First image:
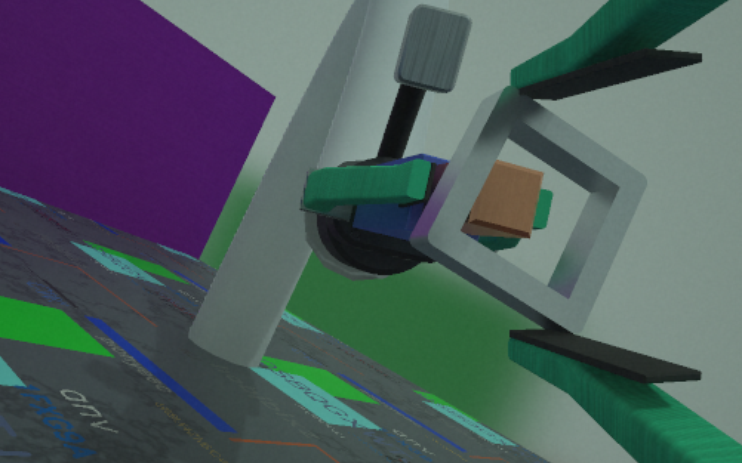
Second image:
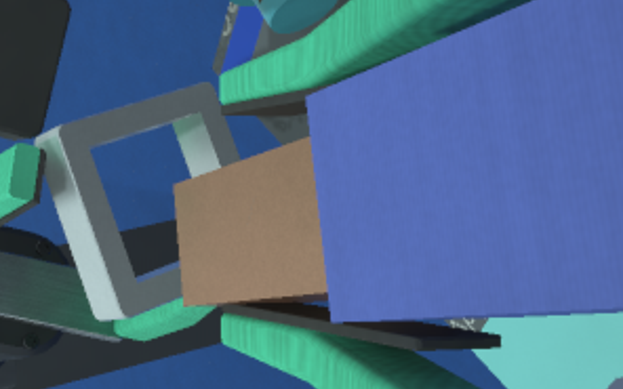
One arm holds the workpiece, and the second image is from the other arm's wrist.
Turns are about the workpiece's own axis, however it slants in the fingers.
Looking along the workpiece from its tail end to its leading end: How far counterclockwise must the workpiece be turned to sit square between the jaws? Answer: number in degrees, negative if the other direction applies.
31
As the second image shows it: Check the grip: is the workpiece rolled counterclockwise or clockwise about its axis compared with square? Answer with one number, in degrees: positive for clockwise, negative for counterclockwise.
-31
